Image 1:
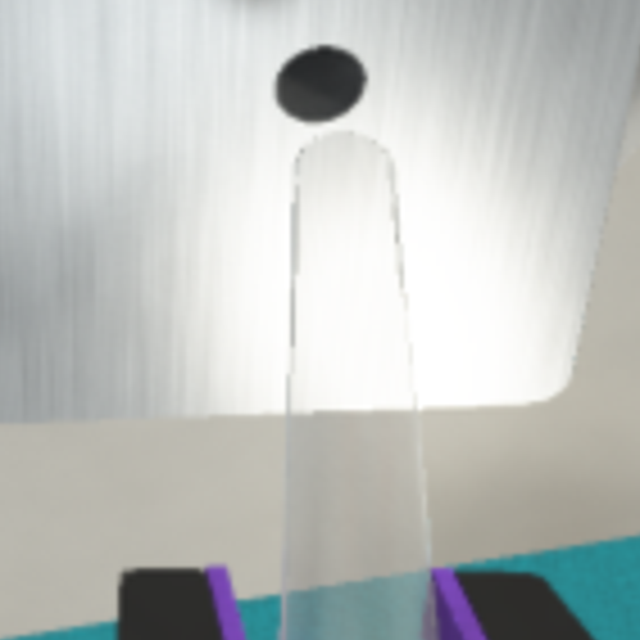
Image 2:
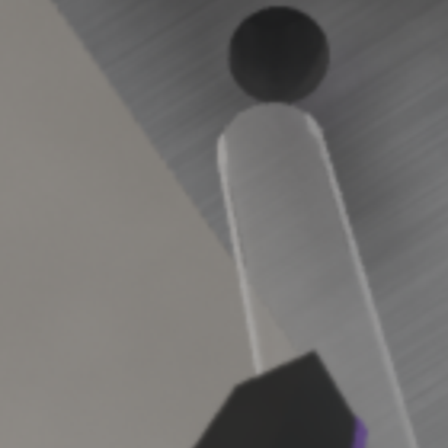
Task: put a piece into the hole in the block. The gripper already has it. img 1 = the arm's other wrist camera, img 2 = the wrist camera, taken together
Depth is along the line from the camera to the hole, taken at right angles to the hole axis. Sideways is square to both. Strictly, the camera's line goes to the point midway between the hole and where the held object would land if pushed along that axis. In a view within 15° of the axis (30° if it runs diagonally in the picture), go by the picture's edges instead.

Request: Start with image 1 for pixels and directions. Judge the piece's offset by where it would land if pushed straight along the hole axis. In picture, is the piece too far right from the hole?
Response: No
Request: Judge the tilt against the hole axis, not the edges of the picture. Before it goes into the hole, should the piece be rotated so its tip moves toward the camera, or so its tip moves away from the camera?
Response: It should be rotated so its tip moves toward the camera.
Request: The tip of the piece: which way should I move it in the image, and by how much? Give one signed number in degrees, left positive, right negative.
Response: 11°
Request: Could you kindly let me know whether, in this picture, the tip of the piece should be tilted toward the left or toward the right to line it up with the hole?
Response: The tip should be tilted toward the left.
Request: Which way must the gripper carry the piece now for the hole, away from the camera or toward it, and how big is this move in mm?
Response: Away from the camera, 4.4 mm.
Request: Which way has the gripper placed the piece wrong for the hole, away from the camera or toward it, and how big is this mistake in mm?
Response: Toward the camera, 4.4 mm.
